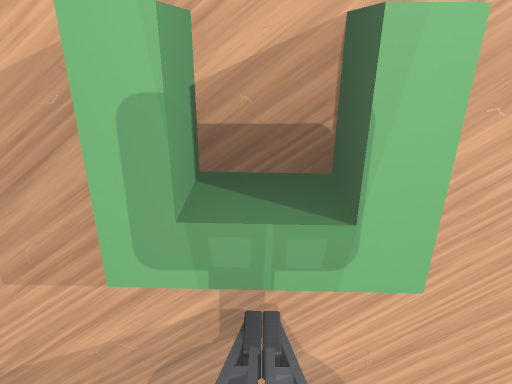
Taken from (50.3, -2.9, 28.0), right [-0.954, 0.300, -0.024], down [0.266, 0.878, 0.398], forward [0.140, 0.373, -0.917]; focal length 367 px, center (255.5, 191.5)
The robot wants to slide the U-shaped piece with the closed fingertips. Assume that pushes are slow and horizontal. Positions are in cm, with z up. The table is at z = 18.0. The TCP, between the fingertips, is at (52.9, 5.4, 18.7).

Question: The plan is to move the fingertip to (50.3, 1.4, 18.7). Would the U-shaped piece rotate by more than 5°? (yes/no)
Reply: yes

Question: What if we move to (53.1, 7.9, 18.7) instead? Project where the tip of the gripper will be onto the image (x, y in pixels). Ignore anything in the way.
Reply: (279, 376)

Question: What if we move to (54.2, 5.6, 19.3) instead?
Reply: (225, 347)
